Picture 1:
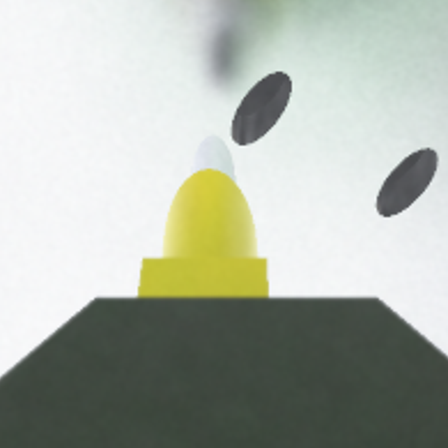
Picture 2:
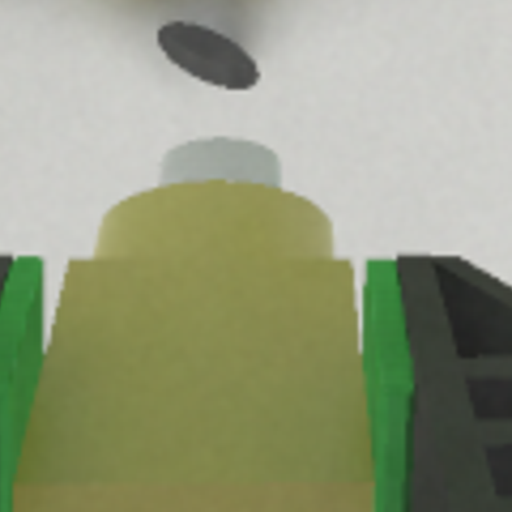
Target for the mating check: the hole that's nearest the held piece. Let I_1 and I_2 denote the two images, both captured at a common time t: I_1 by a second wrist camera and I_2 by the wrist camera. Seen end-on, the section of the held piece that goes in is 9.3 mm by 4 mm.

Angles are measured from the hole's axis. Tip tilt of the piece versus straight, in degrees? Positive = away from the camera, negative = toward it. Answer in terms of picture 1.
+4°
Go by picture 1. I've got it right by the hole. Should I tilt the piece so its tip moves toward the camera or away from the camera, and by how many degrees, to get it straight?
Tip toward the camera, 4°
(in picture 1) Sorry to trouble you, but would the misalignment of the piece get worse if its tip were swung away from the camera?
Yes
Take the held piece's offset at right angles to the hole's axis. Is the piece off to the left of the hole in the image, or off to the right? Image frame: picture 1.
It's off to the left.
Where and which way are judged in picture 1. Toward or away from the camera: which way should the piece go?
Toward the camera
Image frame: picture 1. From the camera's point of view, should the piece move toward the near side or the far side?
Toward the near side.
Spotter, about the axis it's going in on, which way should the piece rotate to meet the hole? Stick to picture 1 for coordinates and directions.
Clockwise
